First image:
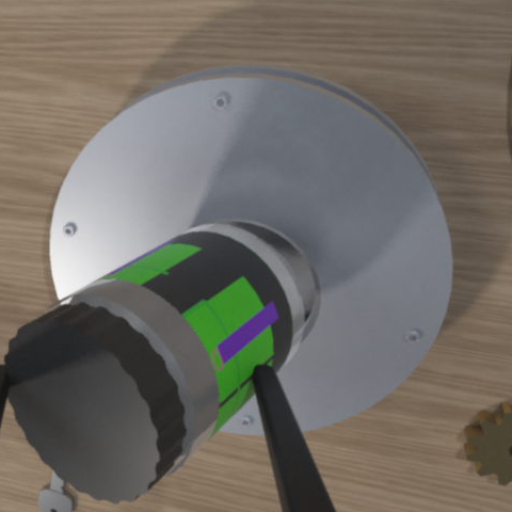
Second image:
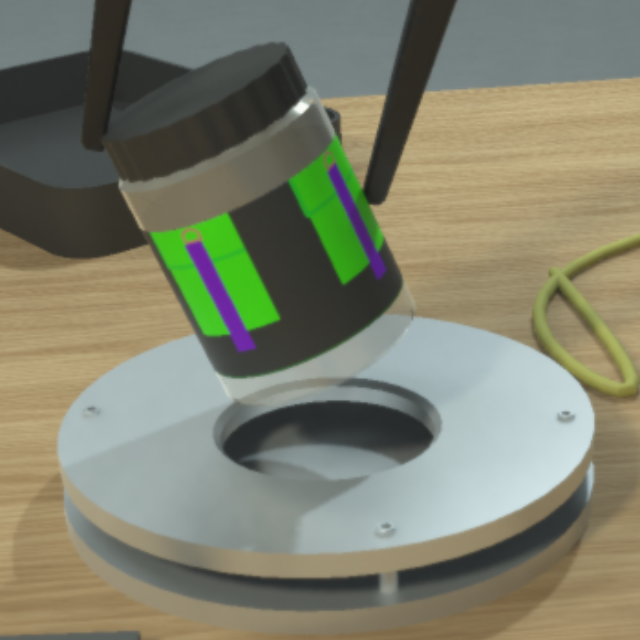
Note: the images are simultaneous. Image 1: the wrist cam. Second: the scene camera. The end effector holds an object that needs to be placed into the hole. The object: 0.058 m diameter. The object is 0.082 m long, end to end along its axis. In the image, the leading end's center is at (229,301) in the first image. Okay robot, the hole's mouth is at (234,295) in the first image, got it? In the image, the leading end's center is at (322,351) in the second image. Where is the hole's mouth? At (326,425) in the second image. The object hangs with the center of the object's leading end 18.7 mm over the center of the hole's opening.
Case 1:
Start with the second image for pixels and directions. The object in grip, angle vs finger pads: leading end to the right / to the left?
Right
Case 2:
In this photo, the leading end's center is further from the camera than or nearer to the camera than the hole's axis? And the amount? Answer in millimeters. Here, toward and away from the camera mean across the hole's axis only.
Further, 8 mm
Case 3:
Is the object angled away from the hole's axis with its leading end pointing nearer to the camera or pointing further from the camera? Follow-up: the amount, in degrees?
Nearer, 1.1°
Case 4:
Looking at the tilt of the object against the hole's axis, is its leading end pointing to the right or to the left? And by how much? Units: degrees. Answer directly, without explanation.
Right, 21.7°
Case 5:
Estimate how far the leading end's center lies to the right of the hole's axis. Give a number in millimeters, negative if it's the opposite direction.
0
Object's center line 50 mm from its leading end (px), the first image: (145,362)
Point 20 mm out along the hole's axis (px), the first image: (226,322)
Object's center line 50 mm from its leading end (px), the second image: (245,195)
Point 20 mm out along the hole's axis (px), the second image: (323,359)
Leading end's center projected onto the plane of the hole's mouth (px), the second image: (325,412)
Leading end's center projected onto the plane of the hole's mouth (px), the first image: (237,276)
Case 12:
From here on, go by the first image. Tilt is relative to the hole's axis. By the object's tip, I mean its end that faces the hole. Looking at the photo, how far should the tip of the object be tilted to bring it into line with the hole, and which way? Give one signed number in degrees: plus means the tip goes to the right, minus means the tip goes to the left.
-21.7°
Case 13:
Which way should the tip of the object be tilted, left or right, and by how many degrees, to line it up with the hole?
Left, 21.7 degrees
